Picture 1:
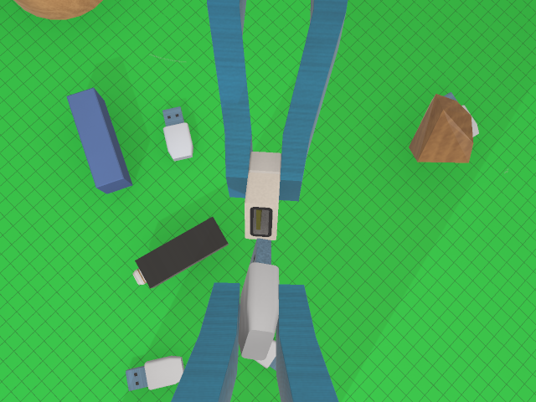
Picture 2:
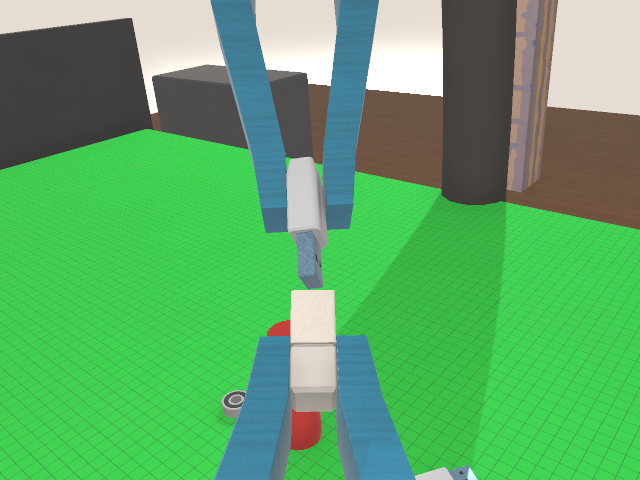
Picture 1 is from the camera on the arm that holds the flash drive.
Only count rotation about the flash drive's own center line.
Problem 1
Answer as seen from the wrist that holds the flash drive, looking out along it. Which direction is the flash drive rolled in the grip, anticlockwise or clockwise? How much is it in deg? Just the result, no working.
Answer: clockwise, 10.8°
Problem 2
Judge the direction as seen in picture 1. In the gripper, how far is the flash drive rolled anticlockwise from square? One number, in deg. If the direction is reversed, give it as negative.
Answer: -10.8
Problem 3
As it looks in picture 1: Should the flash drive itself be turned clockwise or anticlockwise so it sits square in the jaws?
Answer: anticlockwise
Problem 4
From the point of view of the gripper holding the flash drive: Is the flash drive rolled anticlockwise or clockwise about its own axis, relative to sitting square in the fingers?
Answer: clockwise
